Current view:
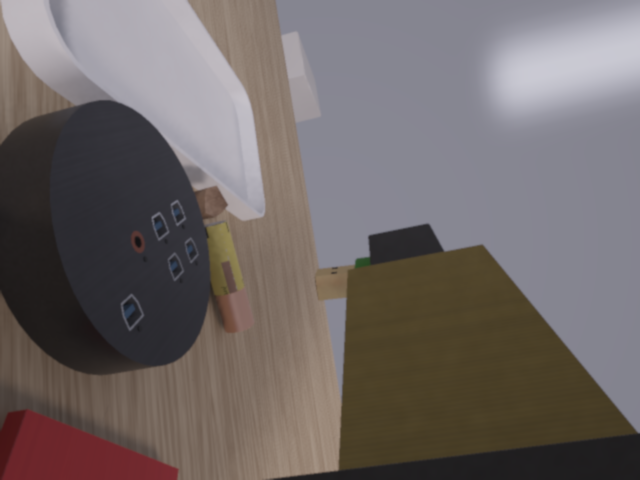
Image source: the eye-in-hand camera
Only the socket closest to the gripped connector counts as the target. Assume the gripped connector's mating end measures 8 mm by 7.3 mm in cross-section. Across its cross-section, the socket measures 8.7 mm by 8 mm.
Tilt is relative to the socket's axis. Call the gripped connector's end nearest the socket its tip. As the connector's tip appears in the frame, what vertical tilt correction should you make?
Tip tilted down
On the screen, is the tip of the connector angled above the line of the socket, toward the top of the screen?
Yes
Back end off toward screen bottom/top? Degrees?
Toward screen bottom, 4°
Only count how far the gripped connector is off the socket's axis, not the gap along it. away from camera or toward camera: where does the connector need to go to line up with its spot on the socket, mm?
away from camera, 3 mm
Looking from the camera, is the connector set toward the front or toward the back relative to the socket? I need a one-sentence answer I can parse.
It is set toward the front.
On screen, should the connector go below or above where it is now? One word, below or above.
above
